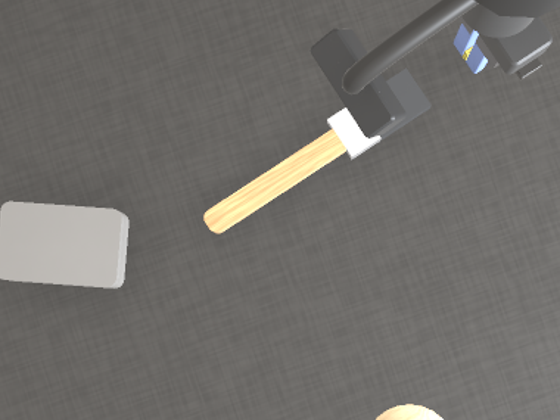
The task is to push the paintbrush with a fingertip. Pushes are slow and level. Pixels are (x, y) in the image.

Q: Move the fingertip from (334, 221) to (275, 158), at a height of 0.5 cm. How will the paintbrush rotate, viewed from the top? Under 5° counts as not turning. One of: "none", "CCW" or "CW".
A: CW
